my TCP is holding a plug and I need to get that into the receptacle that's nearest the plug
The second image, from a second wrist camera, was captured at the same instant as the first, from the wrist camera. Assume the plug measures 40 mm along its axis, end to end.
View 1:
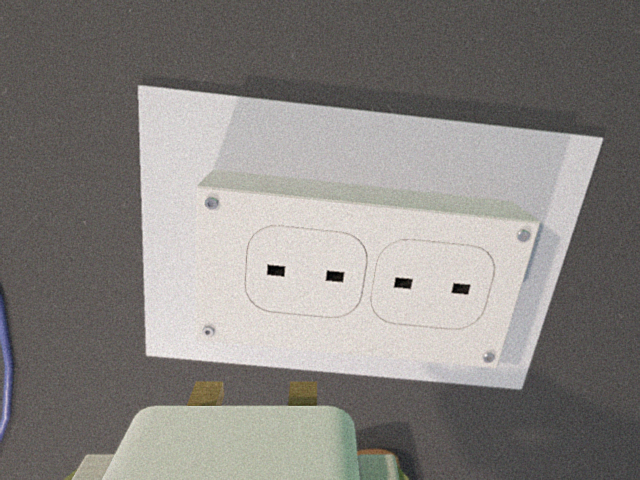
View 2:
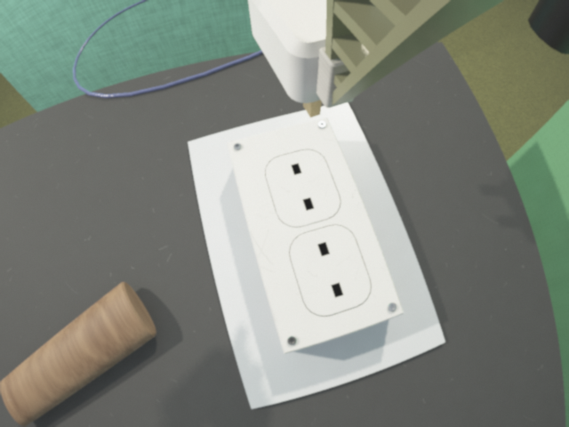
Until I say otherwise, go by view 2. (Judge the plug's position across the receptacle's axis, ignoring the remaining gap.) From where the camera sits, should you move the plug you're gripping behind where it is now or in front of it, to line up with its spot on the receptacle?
In front
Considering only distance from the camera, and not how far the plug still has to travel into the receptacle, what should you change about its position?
Move it closer to the camera
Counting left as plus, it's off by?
2.6 mm
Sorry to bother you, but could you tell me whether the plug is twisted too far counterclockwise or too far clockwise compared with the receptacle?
Counterclockwise
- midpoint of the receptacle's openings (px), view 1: (305, 273)
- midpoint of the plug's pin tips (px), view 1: (257, 386)
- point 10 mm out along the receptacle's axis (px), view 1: (304, 285)
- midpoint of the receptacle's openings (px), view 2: (302, 186)
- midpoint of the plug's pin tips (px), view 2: (299, 90)
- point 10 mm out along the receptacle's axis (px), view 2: (302, 177)
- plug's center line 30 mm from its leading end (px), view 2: (299, 27)
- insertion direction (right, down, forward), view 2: [0.02, 0.35, 0.94]
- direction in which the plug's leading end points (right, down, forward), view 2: [0.02, 0.35, 0.94]
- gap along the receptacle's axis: 66.1 mm
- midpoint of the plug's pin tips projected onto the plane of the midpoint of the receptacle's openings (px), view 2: (298, 170)
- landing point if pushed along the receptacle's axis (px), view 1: (279, 269)
